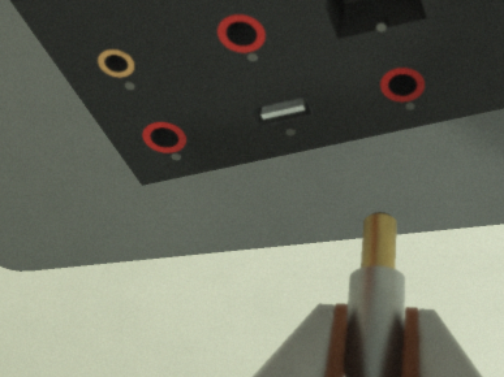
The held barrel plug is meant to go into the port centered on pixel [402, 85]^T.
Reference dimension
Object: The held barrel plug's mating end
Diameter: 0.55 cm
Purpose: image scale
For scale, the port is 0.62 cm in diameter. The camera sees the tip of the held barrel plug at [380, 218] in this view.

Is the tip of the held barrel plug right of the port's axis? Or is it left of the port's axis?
left
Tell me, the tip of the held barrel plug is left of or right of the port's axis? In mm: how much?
left, 4.4 mm
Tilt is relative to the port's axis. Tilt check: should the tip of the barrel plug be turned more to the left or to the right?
left
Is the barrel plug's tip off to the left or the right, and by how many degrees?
The right, 2°
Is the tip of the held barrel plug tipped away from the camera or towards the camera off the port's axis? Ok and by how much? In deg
towards, 11°
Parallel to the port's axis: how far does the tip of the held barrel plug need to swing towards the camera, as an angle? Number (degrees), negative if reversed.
-11
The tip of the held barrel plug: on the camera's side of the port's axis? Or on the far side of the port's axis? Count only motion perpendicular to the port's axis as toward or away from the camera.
camera's side
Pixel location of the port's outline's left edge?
[388, 85]
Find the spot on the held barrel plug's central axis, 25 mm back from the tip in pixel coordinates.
[373, 365]
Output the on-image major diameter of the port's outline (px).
29 px
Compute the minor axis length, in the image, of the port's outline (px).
22 px
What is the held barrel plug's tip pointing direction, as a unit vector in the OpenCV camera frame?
[0.01, -0.78, 0.62]
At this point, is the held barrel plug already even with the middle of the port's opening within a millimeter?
no
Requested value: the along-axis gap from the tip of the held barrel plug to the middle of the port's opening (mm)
42.4 mm
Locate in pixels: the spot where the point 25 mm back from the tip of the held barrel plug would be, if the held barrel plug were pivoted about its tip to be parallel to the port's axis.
[379, 350]
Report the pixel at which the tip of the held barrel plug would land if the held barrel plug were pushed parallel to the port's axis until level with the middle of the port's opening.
[381, 59]
